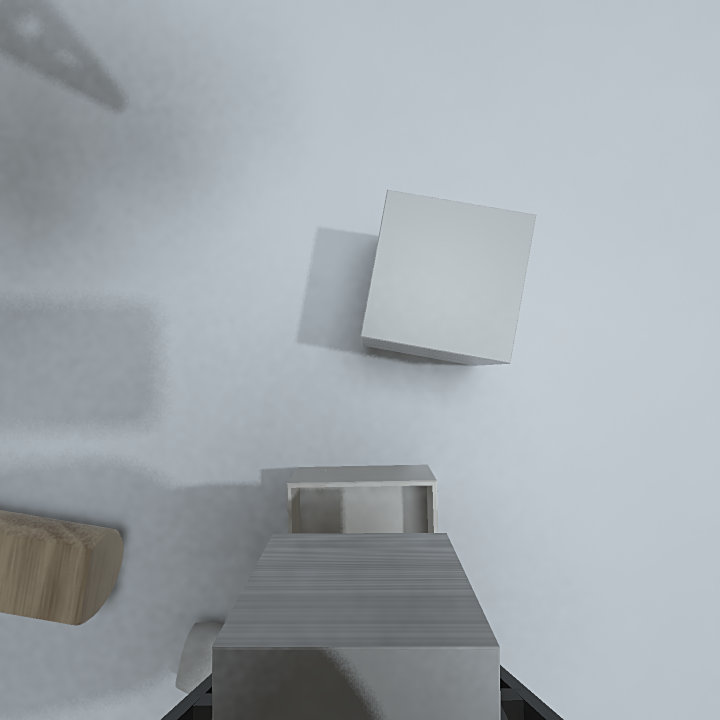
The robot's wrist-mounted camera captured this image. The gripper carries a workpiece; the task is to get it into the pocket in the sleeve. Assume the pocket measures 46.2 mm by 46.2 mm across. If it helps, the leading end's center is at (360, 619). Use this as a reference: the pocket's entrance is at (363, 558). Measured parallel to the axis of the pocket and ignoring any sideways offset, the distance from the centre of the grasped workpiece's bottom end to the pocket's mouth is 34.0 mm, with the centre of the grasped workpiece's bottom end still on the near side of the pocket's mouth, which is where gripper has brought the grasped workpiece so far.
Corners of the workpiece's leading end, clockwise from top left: (273, 533), (446, 532), (448, 706), (274, 706)
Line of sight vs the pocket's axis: 22°
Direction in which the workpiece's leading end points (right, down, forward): [0.01, 0.00, 1.00]
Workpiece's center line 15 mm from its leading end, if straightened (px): (358, 657)
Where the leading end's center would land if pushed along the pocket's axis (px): (363, 561)
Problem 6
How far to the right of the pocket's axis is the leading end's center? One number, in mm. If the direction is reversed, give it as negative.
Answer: +0.1
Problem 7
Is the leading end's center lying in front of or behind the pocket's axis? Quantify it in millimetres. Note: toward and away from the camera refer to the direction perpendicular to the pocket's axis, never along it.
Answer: 1.1 mm behind
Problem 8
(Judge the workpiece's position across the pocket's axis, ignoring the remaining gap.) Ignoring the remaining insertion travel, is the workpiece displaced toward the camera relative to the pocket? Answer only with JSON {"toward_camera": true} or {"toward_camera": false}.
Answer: {"toward_camera": false}
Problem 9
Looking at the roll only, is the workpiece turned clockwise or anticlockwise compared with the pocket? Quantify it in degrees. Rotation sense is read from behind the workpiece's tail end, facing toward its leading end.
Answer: 1° clockwise
